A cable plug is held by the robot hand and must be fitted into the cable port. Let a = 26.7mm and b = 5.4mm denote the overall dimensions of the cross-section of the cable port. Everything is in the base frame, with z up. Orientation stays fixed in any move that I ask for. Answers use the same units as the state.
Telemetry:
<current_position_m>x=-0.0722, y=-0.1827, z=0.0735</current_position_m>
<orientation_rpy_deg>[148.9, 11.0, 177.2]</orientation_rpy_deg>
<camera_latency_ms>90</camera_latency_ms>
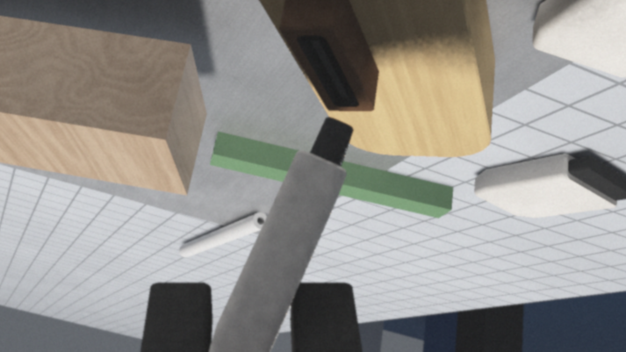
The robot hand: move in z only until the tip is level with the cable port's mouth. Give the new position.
x=-0.0722, y=-0.1827, z=0.0590
